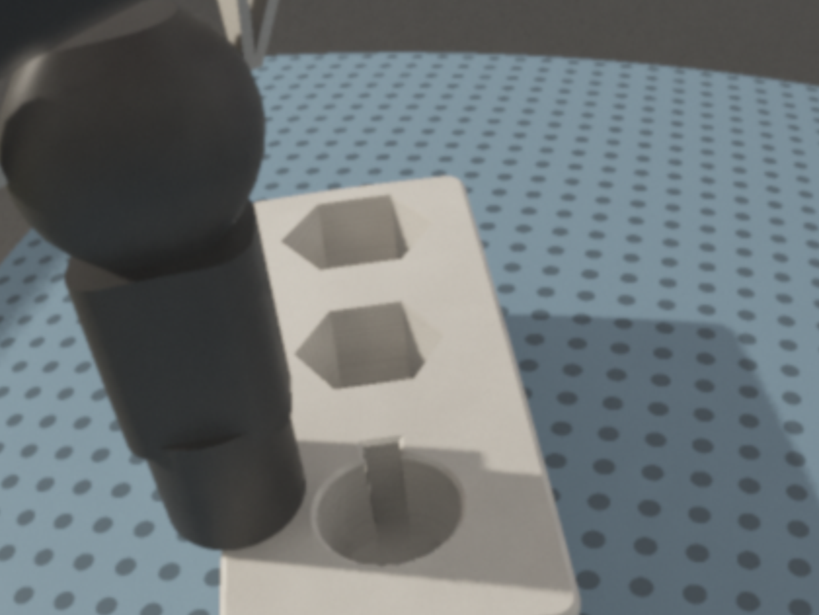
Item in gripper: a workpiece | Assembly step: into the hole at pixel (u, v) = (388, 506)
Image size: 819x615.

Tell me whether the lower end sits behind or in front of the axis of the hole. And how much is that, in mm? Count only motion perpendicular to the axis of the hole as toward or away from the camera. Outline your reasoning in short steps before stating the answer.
Lower end at [237, 499], hole at [388, 506]
Gap along the axis ≈ 1.3 mm
Pushed straight in, it lands at [239, 503]
Its miss has a component of 37.9 px away from the viewer
Scale that way ≈ 3.42 px/mm
Offset = 37.9 / 3.42 = 11.1 mm
Answer: 11.1 mm behind
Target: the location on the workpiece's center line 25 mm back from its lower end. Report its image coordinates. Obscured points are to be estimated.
[210, 411]
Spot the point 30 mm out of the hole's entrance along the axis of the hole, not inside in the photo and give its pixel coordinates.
[371, 395]
